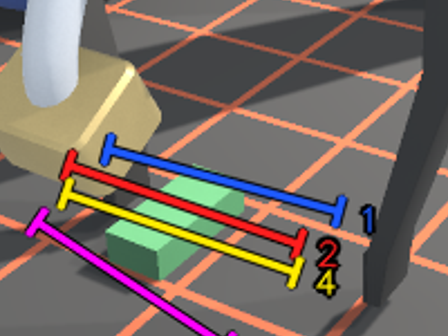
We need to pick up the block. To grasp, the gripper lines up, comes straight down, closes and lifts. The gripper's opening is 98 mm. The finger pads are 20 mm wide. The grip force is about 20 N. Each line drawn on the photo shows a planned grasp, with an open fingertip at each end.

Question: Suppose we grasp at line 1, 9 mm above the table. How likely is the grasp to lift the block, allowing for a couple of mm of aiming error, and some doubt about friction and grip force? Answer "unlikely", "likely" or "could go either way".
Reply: likely
